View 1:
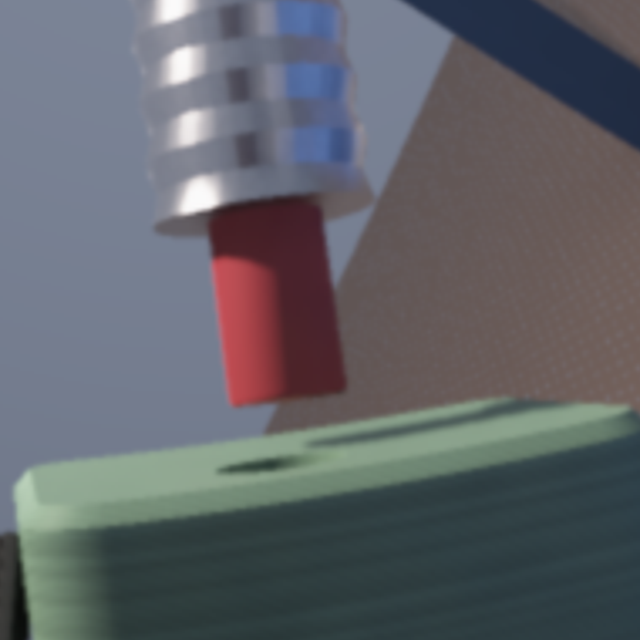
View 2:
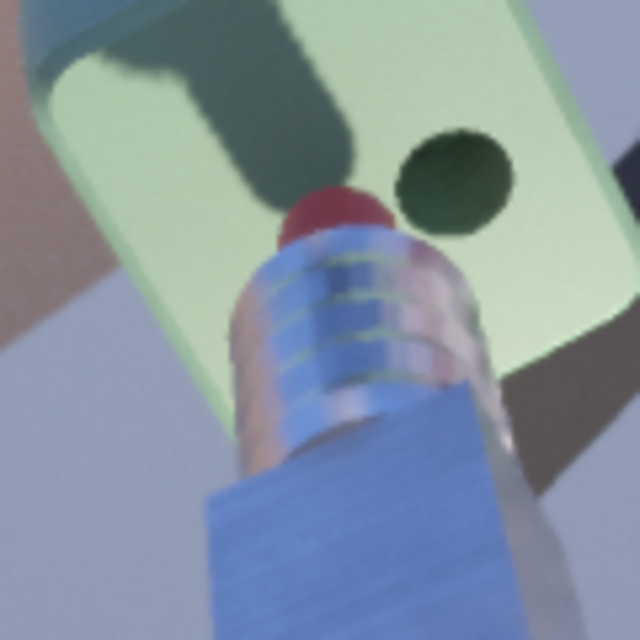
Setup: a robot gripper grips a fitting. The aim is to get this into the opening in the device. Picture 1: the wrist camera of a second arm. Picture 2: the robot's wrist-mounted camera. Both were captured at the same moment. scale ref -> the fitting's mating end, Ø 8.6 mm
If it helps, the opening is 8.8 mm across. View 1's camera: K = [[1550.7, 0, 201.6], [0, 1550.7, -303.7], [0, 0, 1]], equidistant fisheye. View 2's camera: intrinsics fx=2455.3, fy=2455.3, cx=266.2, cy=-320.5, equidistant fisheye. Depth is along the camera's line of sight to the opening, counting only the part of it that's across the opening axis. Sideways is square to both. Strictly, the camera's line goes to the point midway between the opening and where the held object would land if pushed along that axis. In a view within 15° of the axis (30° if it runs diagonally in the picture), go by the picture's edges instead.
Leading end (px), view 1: (289, 399)
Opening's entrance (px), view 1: (281, 462)
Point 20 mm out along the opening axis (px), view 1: (241, 173)
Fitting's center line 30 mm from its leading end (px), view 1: (237, 12)
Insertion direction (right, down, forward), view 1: [0.13, 0.92, -0.38]
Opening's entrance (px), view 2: (455, 184)
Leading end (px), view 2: (337, 236)
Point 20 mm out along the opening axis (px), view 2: (524, 314)
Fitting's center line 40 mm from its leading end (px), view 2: (394, 569)
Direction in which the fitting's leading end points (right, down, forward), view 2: [-0.05, -0.27, 0.96]
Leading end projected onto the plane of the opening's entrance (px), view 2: (328, 214)
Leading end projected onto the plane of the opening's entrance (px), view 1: (295, 447)
